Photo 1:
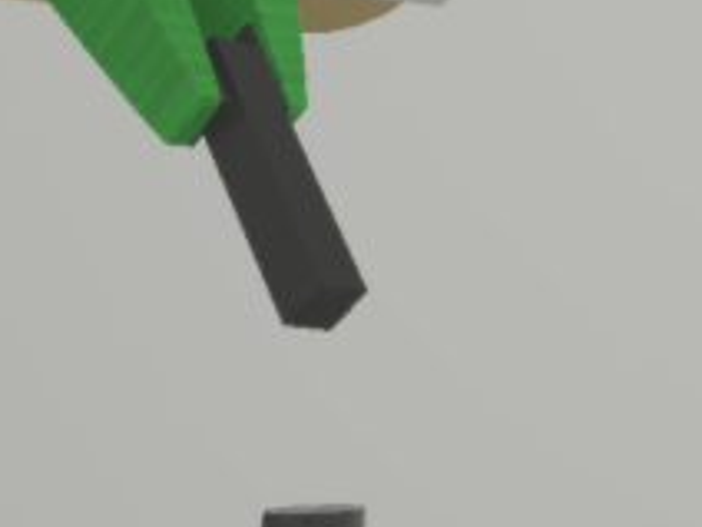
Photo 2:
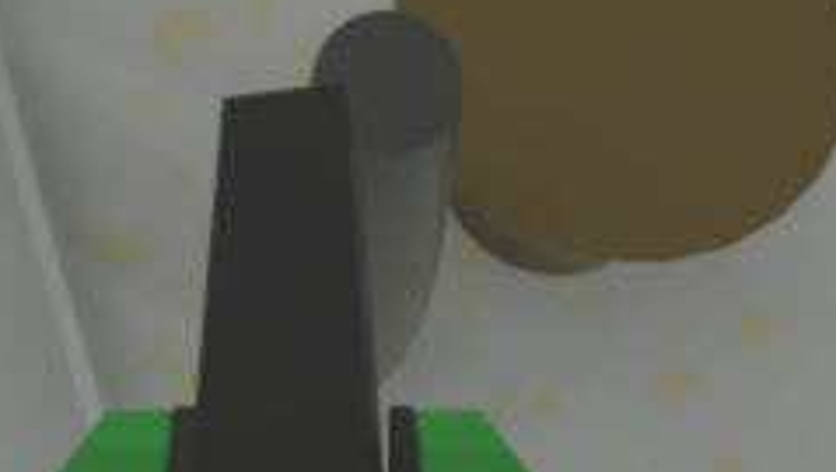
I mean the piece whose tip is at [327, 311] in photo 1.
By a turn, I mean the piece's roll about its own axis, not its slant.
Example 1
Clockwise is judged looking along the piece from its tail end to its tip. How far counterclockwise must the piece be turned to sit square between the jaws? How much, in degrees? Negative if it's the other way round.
-8

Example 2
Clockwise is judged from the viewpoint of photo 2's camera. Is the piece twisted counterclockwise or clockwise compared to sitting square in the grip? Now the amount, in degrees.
counterclockwise, 8 degrees

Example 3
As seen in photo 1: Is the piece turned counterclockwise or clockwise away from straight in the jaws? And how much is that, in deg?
clockwise, 8 degrees

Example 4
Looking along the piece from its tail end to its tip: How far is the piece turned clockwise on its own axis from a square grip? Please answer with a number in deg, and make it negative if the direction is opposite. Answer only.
-8
